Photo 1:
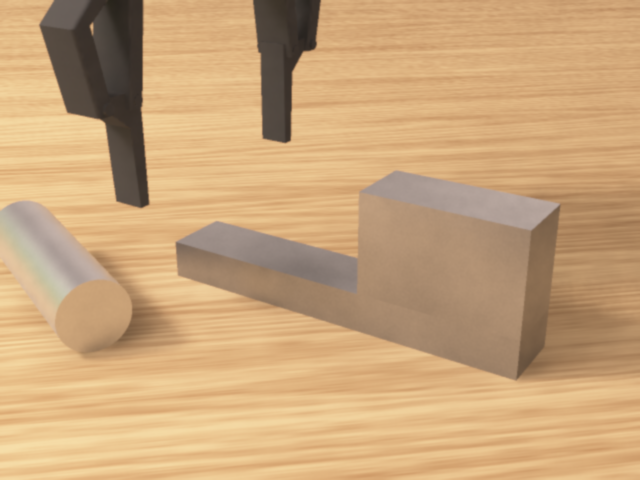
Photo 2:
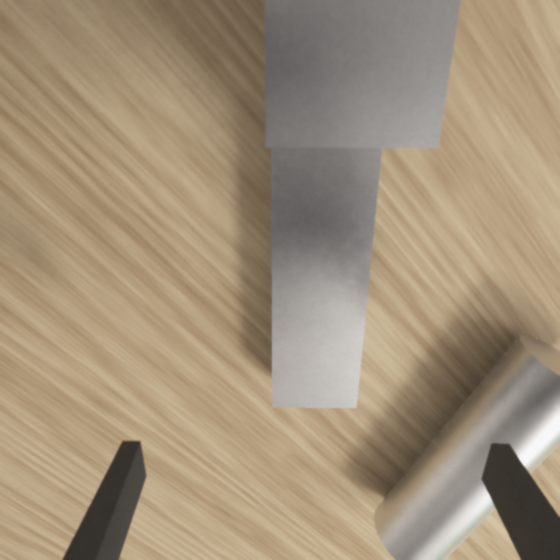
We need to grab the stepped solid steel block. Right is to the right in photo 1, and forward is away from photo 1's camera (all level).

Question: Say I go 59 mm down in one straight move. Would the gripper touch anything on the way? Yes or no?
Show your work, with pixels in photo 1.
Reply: Path of the gripper's tip: [211, 168] to [217, 287]
Height above the table: 48 mm to -11 mm
After 49 mm, a finger hits the table at [158, 311].
Answer: Yes
